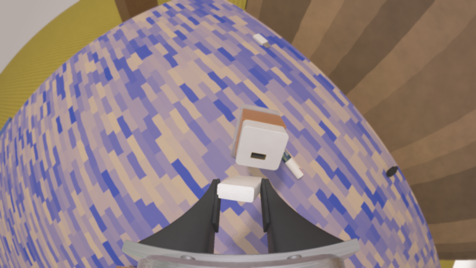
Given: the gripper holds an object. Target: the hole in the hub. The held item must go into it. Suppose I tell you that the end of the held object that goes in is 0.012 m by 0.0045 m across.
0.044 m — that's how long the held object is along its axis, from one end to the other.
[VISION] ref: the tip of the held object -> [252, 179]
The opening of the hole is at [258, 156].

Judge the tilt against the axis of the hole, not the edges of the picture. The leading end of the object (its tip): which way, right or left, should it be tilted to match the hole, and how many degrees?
Left, 10°
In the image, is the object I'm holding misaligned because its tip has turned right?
Yes
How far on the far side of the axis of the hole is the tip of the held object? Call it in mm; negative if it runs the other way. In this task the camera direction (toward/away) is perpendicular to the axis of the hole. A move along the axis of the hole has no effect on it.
0
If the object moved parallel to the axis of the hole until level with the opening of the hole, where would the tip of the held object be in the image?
[251, 157]
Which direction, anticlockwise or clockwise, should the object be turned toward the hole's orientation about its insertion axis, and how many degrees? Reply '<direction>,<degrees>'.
clockwise,12
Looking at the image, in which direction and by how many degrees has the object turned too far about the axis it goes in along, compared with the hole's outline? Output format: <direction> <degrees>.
counterclockwise 12
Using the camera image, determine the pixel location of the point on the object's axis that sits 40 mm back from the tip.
[237, 191]
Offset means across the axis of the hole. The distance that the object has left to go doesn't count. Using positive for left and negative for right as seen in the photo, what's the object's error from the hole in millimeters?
+6 mm
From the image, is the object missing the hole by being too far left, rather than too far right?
Yes
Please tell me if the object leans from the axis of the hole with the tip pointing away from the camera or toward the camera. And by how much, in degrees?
Away, 32 deg
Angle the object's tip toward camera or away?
toward
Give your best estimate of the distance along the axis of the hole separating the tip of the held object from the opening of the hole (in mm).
31 mm
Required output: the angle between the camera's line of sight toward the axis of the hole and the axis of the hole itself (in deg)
32 deg
